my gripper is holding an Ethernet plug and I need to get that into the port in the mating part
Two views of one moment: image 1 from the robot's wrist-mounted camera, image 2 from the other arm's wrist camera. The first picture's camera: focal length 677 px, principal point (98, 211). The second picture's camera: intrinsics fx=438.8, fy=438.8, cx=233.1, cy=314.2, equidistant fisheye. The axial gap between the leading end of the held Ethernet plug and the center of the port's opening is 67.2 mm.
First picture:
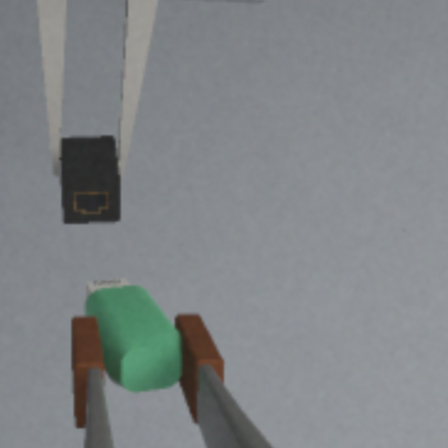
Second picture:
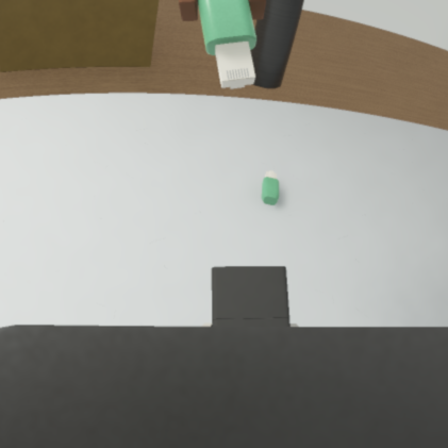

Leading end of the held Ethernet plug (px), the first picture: (106, 290)
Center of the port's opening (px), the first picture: (91, 201)
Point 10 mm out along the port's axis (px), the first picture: (92, 217)
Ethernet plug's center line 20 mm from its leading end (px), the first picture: (122, 317)
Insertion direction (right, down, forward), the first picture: [-0.06, -0.63, 0.78]
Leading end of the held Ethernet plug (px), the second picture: (238, 82)
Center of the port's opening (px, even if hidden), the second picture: (246, 279)
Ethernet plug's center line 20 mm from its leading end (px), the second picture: (229, 35)
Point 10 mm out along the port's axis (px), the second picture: (245, 250)
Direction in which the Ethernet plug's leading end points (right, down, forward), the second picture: [0.16, 0.98, 0.15]
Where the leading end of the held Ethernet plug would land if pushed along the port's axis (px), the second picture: (246, 254)
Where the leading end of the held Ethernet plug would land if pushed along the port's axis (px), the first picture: (94, 159)

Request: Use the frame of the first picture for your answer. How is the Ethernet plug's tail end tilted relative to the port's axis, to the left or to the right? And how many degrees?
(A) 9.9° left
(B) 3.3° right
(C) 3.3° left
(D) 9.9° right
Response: D

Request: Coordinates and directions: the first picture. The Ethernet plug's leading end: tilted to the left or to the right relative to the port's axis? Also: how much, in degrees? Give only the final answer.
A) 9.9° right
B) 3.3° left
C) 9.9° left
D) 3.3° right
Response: C

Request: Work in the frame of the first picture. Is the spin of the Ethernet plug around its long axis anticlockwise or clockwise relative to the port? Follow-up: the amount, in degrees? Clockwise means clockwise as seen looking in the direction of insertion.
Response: 2.1° clockwise

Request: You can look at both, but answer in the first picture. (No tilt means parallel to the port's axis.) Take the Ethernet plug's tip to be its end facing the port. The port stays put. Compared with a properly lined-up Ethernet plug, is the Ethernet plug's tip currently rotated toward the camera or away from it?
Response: The tip is rotated 23.5° away from the camera.

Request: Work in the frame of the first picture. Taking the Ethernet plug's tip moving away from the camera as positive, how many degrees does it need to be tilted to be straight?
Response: -23.5°

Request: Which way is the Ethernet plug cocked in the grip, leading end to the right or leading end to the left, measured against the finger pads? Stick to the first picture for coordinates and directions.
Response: Left

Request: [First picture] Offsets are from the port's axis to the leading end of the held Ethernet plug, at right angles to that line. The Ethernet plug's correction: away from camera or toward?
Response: Away from the camera.

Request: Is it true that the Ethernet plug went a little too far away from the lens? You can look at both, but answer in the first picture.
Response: No

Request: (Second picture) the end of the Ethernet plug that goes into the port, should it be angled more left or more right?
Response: left

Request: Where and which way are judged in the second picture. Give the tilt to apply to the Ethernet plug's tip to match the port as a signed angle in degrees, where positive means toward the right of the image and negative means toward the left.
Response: -6.7°
